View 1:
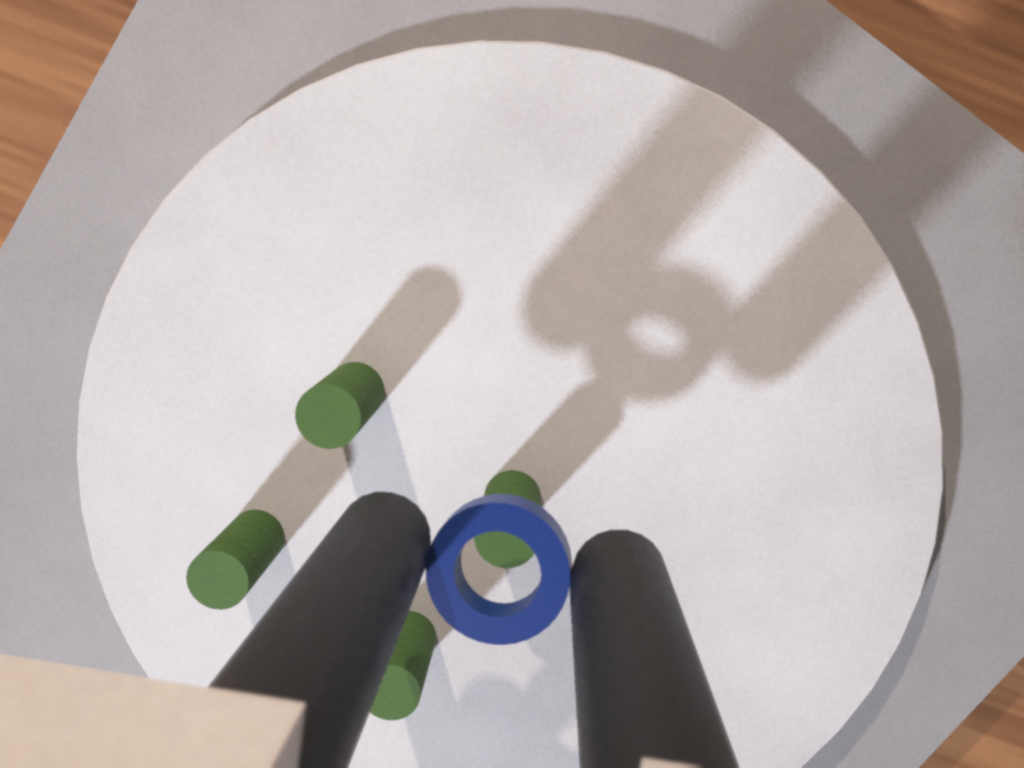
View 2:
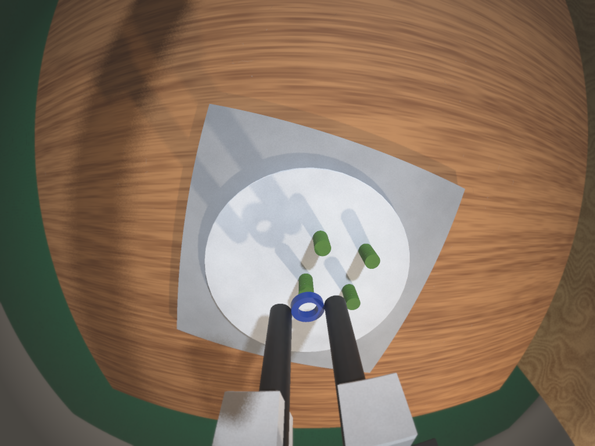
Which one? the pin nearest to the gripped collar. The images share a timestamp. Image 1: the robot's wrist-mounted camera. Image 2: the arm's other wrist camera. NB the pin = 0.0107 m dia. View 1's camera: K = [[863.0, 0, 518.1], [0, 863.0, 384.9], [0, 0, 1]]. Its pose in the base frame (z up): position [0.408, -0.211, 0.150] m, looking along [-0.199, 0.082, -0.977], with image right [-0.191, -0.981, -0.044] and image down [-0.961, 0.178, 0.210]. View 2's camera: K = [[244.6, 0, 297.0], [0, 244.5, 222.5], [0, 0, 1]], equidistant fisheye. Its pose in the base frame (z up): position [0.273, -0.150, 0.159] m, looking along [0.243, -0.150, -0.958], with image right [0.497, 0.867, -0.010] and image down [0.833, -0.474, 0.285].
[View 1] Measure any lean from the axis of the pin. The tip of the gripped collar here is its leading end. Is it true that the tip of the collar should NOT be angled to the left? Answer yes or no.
no
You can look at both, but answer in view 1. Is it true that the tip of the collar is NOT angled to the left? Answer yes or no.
yes
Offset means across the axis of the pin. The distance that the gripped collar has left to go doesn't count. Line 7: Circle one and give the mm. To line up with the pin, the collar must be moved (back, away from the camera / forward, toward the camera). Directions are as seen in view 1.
Back, away from the camera, 0.8 mm
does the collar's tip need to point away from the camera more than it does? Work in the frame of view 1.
no
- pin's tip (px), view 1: (506, 538)
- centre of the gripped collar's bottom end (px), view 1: (502, 562)
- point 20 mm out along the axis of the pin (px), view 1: (498, 591)
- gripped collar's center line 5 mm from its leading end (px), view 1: (498, 572)
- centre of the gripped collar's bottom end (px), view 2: (306, 304)
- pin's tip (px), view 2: (306, 293)
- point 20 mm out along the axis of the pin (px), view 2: (307, 311)
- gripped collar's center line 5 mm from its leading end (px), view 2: (307, 309)
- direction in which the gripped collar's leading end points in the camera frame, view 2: [-0.09, -0.37, 0.92]
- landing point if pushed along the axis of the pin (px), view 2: (306, 294)
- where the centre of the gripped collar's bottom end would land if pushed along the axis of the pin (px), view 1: (506, 533)
